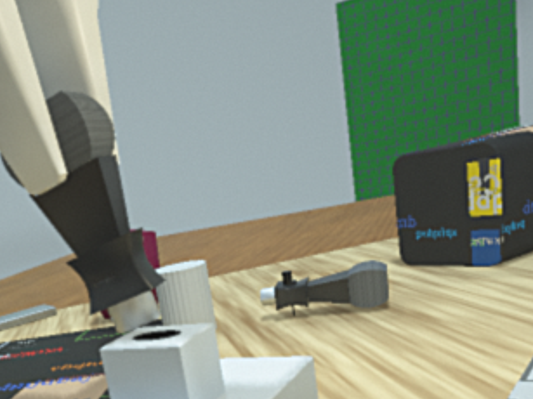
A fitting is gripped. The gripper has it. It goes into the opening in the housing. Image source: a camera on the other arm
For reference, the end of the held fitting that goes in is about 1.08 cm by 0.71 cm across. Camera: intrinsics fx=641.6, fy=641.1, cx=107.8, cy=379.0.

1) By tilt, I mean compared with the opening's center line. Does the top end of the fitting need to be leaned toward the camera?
Yes

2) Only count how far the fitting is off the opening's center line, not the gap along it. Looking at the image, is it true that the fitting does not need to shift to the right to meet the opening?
No

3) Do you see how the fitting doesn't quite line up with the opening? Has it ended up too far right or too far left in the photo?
It's ended up too far left.

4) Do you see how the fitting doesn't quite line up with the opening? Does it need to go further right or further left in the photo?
It needs to go further right.

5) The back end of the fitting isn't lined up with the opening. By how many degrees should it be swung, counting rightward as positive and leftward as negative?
+13°

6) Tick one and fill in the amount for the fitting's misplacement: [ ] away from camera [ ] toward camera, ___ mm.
Away from camera, 6 mm
